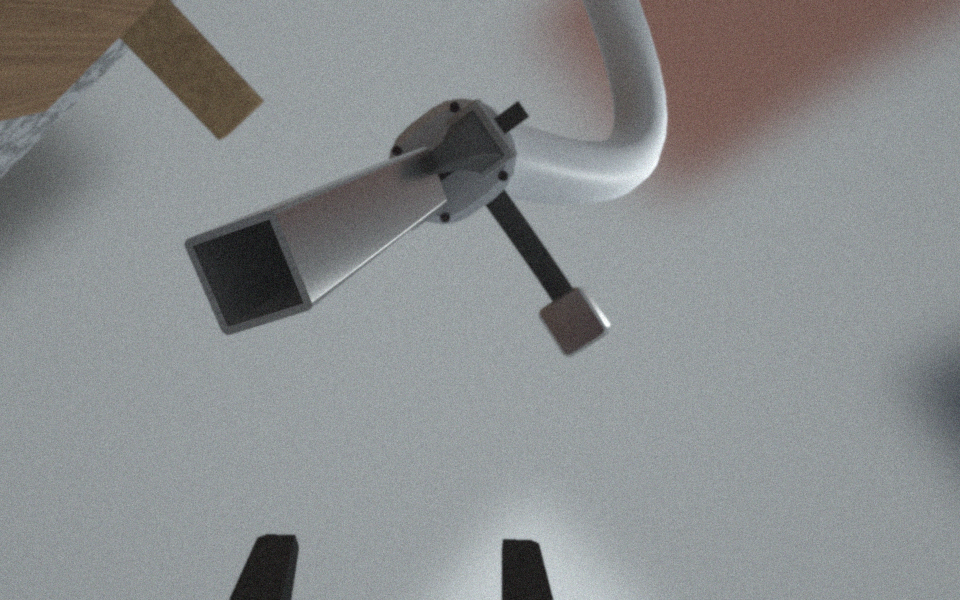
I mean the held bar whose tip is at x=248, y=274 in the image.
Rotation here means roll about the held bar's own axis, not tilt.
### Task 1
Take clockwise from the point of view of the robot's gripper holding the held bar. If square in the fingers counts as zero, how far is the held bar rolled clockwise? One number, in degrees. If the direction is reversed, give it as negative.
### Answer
-17
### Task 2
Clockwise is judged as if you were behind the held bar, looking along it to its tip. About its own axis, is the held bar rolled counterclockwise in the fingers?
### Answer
Yes
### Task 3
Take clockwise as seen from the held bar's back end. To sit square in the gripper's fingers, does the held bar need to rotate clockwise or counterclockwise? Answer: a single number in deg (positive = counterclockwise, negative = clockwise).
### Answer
-17
